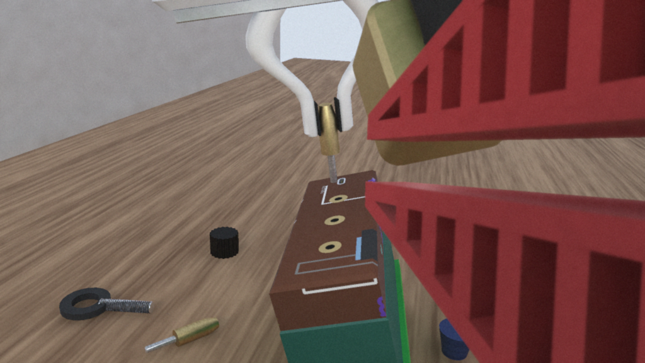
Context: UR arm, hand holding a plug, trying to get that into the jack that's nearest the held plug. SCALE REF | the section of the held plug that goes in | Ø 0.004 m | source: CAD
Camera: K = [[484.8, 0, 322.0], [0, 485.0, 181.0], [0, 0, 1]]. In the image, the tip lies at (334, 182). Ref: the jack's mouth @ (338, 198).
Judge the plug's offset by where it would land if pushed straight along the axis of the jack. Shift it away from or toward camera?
Toward
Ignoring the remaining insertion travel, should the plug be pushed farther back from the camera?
No.
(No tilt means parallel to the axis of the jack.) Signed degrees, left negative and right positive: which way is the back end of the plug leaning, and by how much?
+6°
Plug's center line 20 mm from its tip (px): (330, 148)
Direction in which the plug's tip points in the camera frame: [0.11, 0.91, 0.40]
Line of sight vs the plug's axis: 66 deg
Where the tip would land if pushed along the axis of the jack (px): (336, 194)
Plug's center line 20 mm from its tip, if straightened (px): (326, 148)
